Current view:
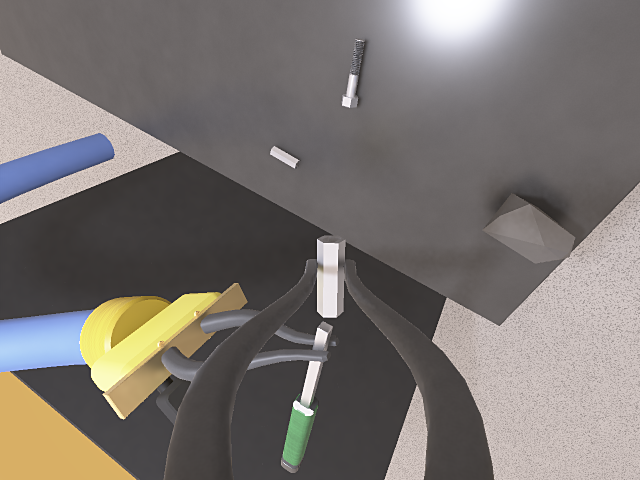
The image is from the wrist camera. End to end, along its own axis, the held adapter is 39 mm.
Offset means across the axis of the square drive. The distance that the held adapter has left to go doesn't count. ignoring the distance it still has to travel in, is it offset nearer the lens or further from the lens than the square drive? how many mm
further from the lens, 4 mm
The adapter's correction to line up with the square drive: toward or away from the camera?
Toward
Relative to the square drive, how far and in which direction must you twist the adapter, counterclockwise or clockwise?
Twist it 6° counterclockwise.
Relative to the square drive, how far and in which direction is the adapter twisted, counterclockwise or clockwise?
It's twisted 6° clockwise.
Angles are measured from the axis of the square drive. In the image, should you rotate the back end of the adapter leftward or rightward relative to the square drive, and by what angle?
Rightward, 12°
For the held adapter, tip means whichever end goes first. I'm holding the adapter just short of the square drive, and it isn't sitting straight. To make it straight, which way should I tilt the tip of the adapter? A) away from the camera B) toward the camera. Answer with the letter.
A
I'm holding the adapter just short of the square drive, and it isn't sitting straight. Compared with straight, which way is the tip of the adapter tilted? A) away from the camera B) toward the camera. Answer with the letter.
B
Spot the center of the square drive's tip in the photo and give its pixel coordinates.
(325, 327)
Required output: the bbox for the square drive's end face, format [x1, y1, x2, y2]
[318, 321, 332, 332]
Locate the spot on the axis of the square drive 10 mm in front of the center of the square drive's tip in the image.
(328, 313)
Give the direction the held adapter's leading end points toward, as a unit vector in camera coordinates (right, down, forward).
[-0.01, 0.95, 0.32]
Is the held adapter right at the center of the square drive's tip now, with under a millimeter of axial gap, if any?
No
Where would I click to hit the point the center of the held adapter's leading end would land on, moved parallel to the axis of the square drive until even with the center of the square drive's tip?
(327, 322)
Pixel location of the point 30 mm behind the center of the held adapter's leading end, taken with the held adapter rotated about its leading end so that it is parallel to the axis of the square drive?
(341, 266)
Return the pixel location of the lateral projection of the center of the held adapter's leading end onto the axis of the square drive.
(327, 316)
